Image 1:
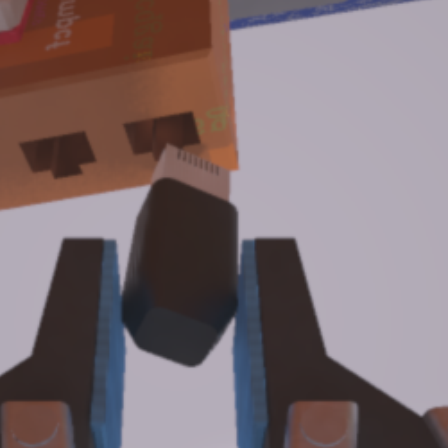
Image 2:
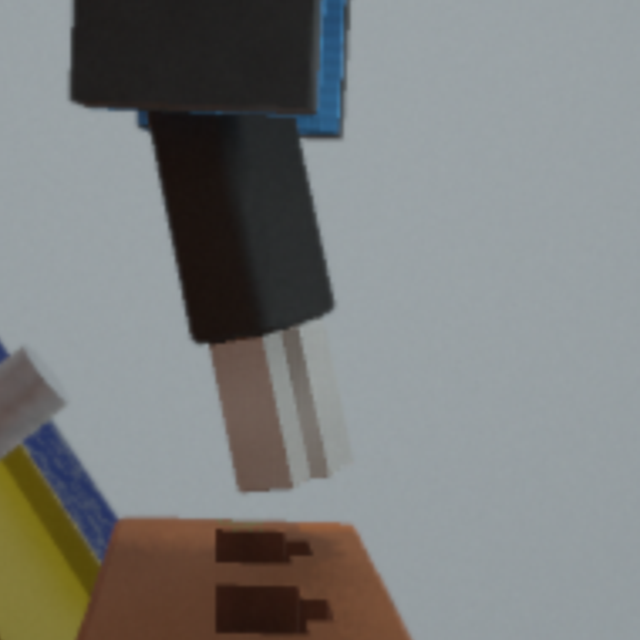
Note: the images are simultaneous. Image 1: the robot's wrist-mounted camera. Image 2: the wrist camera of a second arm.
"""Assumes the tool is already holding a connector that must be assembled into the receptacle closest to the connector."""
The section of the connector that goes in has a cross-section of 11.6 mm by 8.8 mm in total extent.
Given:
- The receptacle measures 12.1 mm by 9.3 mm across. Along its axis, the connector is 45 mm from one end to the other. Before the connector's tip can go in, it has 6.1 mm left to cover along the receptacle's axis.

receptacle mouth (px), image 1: [162, 133]
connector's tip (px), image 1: [190, 172]
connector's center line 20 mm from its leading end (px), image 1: [185, 234]
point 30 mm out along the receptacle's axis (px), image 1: [159, 264]
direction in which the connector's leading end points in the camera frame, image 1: [0.05, -0.61, 0.79]
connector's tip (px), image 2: [296, 474]
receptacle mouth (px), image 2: [251, 546]
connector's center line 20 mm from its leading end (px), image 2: [256, 279]
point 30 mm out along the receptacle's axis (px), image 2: [268, 236]
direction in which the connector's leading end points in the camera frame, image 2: [0.21, 0.97, -0.11]
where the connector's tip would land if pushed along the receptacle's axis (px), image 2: [293, 536]
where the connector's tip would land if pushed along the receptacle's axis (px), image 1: [190, 148]
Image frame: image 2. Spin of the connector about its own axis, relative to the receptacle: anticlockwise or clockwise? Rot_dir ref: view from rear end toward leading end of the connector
clockwise
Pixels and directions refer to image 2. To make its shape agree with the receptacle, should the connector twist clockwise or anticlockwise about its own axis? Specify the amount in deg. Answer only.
36° anticlockwise
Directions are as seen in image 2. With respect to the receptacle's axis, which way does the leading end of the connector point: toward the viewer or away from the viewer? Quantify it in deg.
1° away
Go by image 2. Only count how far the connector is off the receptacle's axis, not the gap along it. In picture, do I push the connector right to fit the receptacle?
No
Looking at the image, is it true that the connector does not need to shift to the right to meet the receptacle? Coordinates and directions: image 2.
Yes
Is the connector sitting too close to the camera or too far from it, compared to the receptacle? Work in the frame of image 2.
Too far
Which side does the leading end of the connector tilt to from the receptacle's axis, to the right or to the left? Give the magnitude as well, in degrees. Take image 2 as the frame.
15° right
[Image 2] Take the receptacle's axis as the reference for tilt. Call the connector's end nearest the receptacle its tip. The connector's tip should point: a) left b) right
a
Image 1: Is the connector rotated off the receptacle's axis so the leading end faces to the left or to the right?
right
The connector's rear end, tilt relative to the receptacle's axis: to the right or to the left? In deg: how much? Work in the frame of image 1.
3° left
